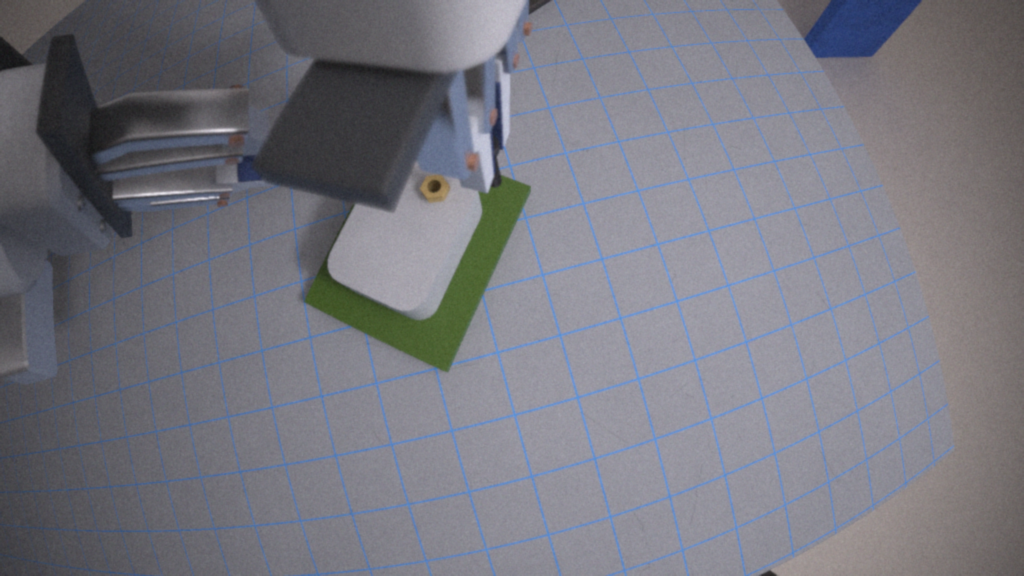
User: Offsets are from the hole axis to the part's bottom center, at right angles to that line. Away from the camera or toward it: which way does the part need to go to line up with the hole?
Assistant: away
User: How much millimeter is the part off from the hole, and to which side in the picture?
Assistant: 26.2 mm to the right
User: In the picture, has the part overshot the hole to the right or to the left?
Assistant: It has overshot to the right.
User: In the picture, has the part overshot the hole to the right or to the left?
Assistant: It has overshot to the right.
